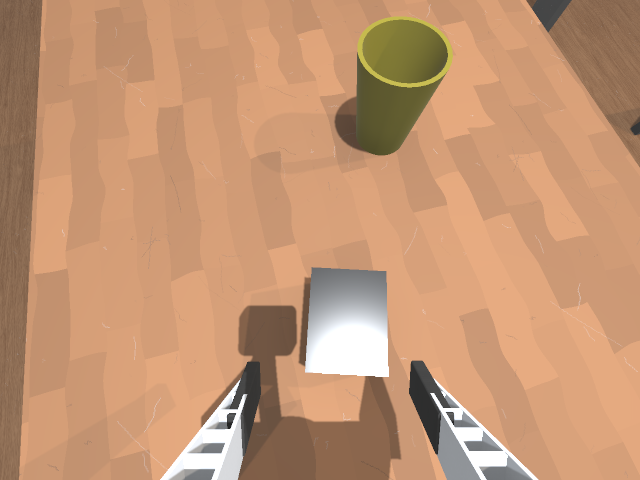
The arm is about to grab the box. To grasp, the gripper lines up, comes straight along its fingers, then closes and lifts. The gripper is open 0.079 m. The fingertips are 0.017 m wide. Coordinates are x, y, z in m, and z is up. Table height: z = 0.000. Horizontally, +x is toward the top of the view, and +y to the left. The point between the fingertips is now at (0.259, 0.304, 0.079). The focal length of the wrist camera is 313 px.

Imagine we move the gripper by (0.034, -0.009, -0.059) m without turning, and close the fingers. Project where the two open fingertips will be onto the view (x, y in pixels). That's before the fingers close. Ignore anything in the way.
(289, 320) and (395, 320)

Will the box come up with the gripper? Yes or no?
Yes
